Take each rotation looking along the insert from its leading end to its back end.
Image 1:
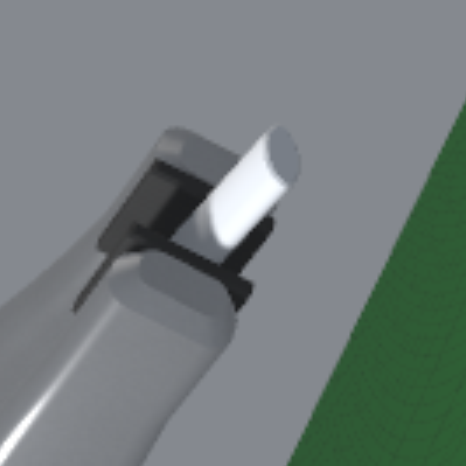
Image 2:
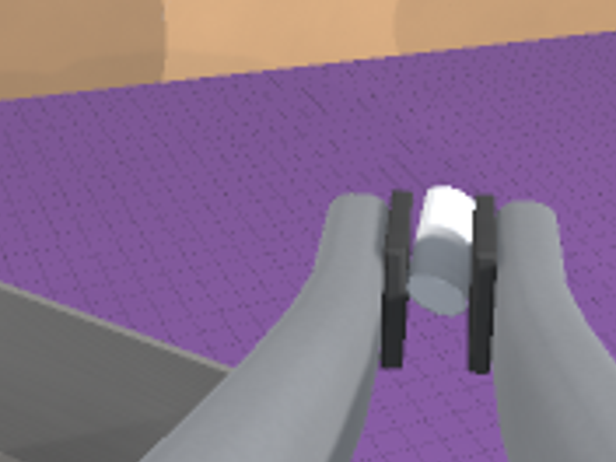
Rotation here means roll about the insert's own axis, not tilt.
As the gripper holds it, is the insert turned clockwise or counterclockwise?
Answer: Counterclockwise
